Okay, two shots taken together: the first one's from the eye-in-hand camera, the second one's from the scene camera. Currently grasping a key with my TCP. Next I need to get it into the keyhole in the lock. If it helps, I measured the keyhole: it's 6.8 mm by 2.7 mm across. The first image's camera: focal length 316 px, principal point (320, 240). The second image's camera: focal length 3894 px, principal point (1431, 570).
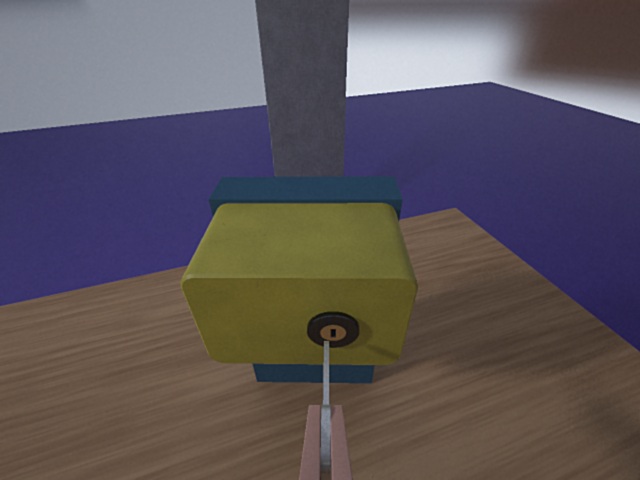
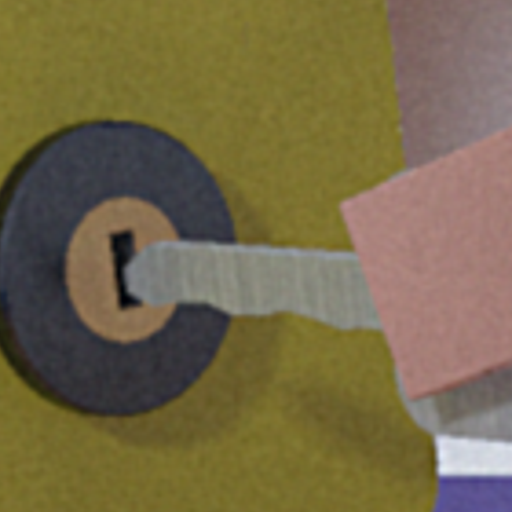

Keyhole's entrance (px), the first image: (333, 333)
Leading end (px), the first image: (326, 342)
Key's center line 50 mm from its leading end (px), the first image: (325, 469)
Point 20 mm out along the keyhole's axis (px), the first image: (333, 372)
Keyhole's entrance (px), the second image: (125, 269)
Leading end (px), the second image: (137, 278)
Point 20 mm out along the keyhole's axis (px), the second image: (288, 281)
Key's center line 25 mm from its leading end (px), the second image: (345, 293)
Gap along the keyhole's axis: 5.2 mm
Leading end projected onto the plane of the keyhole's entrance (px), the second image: (95, 275)
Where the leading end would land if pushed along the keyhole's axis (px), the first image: (326, 332)
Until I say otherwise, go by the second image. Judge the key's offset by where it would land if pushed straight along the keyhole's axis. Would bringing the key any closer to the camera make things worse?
Yes
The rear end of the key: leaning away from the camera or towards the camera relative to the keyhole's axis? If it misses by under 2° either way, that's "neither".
neither
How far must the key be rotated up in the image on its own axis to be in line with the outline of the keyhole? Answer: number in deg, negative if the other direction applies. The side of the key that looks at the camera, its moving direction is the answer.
0
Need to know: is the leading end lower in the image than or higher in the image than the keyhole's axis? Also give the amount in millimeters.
Lower, 0.6 mm
